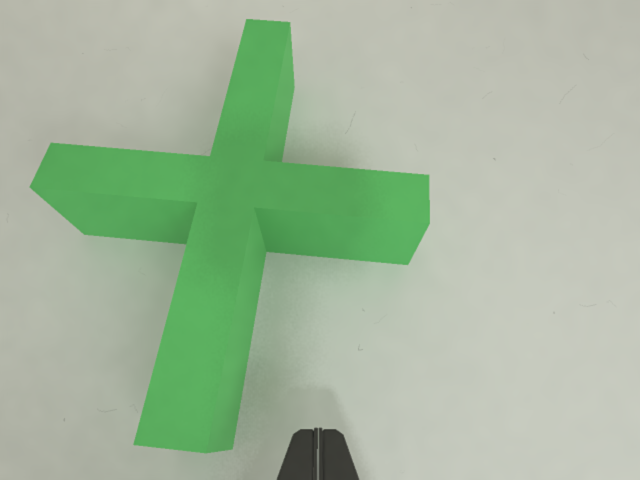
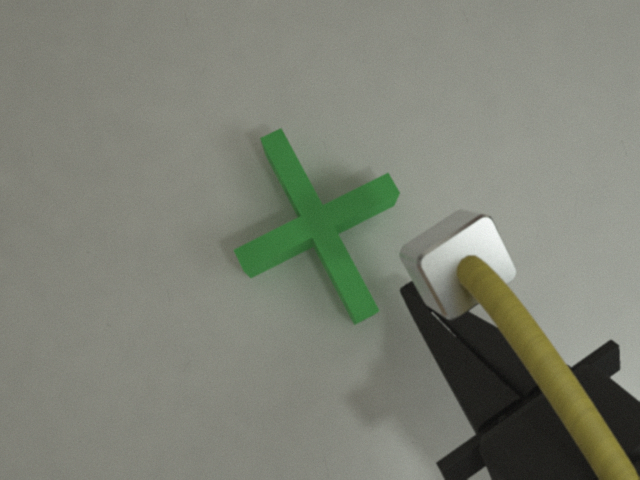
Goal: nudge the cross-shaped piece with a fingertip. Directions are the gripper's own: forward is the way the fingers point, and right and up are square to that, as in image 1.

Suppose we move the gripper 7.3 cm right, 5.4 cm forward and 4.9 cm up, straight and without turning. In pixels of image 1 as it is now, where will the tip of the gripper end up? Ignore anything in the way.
[538, 195]

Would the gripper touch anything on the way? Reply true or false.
false

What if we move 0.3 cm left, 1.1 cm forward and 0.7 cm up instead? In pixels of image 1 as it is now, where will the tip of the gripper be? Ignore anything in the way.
[306, 383]

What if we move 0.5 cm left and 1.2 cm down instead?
[298, 469]

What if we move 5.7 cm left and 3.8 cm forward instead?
[152, 343]
